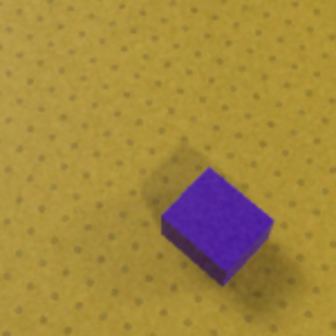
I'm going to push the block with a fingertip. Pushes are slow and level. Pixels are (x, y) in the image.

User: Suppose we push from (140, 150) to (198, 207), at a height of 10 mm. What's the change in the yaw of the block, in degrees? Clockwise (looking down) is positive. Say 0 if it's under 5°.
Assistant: 0
